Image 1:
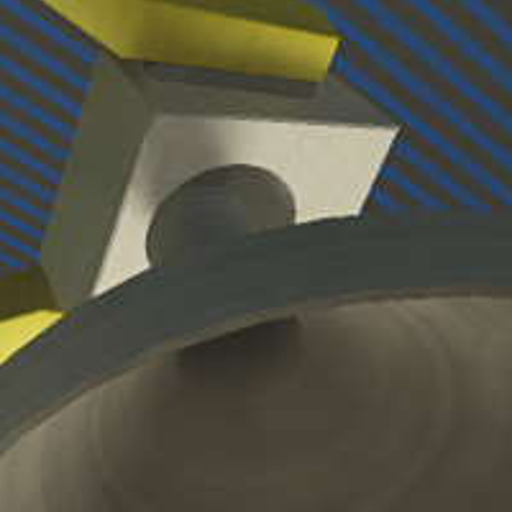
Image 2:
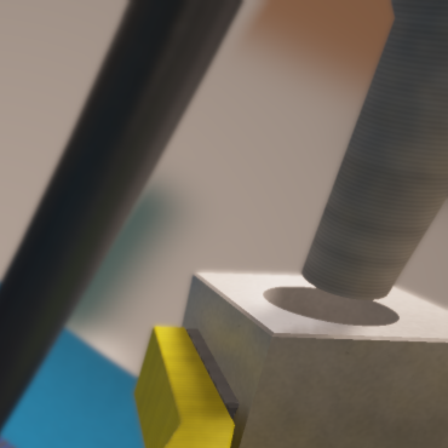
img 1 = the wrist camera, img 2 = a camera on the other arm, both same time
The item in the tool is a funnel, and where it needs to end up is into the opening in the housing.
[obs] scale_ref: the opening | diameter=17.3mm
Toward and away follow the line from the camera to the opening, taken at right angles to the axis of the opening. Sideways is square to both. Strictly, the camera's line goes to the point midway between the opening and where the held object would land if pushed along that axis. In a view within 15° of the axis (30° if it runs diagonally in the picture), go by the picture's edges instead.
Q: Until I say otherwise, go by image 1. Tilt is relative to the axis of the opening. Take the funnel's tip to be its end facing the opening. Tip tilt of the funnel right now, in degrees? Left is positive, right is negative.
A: -7°
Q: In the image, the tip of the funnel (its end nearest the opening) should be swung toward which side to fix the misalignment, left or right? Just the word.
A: left
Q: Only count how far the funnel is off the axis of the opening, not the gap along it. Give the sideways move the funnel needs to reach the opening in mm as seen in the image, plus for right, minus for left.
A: +1.6 mm
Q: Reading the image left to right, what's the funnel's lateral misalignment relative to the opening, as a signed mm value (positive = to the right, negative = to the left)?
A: -1.6 mm
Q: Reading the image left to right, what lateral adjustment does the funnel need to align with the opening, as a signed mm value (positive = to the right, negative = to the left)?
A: +1.6 mm
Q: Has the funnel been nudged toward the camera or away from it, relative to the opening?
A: Toward it
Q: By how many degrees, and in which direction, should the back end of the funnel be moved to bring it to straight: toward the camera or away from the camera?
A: 8°, away from the camera
